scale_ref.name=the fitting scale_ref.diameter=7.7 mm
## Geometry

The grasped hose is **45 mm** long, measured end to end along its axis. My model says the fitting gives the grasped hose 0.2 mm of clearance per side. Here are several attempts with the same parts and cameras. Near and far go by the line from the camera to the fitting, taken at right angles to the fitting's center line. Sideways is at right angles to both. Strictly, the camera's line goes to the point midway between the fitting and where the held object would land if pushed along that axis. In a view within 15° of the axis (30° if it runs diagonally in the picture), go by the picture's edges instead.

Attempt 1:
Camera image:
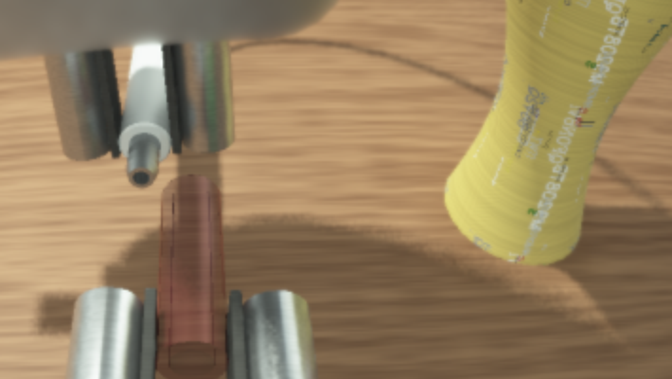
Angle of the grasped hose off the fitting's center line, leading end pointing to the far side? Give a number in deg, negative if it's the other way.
0
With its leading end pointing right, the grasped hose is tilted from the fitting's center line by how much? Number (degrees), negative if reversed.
-1
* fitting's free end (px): (141, 178)

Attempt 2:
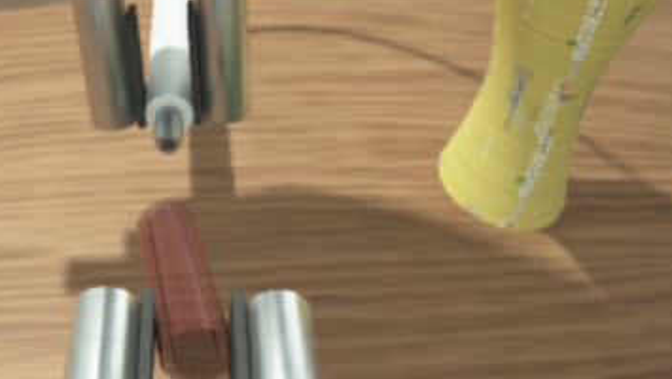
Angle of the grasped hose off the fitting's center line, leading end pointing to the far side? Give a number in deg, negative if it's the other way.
12
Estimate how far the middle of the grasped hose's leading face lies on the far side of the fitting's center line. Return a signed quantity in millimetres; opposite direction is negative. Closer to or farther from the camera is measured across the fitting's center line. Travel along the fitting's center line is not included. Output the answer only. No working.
3.6
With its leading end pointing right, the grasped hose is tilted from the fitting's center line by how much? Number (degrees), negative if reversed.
-8
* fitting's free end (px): (168, 144)

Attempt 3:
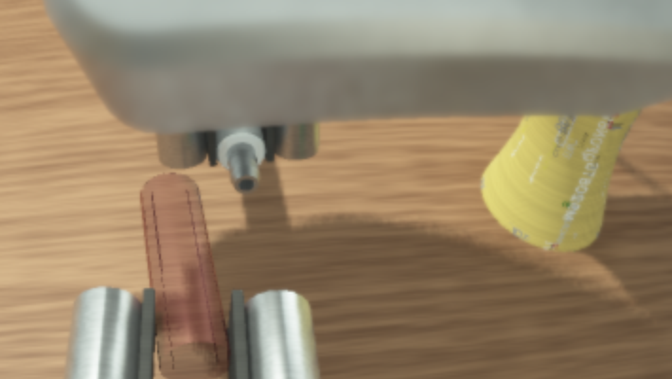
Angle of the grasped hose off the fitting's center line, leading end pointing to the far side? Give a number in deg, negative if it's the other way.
-2
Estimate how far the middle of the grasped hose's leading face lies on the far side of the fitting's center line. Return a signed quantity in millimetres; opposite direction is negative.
-12.0
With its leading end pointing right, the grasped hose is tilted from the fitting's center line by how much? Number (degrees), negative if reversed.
-4
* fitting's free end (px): (246, 184)

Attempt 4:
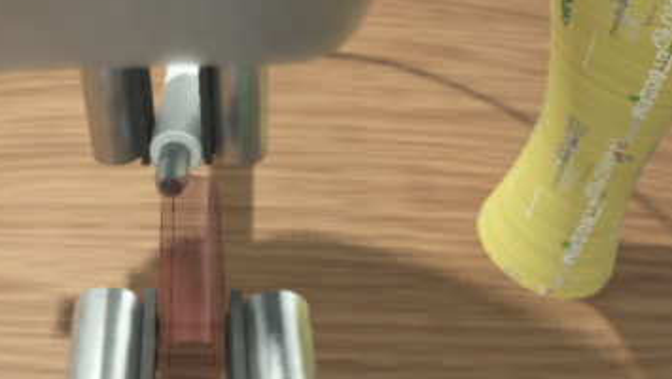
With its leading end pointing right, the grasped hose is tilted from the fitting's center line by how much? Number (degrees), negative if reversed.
-6
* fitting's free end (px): (169, 187)

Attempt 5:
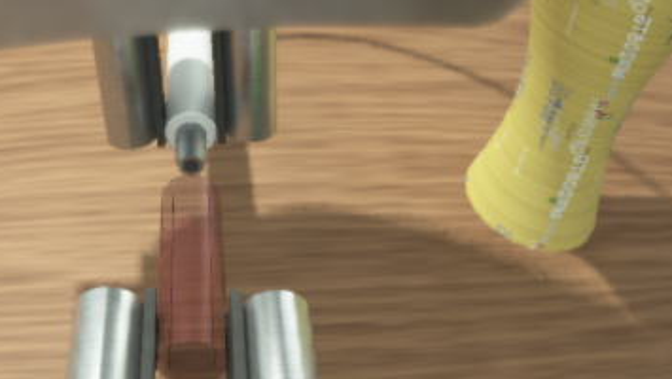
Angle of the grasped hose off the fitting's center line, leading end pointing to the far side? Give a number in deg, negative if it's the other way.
0
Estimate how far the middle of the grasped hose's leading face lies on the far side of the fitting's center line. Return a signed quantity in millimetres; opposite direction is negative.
0.0
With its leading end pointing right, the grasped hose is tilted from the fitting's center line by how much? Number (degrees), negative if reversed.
0
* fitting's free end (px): (191, 165)

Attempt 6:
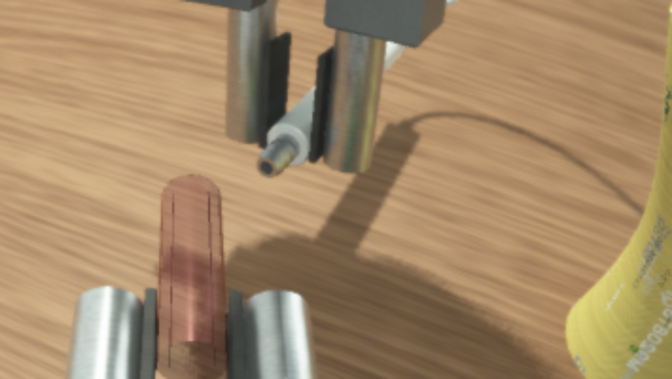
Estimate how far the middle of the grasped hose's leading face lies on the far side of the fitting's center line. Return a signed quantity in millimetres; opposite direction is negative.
-6.3
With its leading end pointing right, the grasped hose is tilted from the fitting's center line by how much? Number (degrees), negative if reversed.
-28
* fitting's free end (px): (266, 167)

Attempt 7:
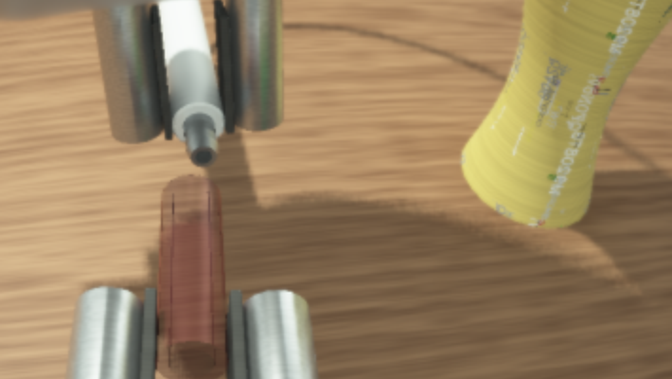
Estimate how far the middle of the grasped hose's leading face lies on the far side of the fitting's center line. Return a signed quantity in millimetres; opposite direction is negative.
3.2
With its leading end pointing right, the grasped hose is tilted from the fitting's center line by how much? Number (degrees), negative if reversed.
4
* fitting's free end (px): (203, 157)

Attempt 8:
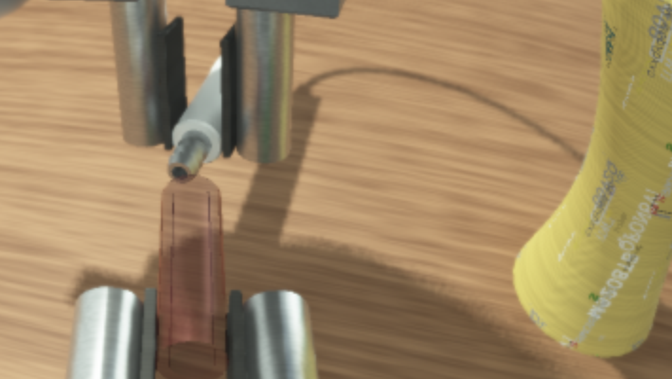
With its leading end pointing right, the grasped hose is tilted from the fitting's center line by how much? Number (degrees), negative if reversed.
-17
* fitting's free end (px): (179, 173)
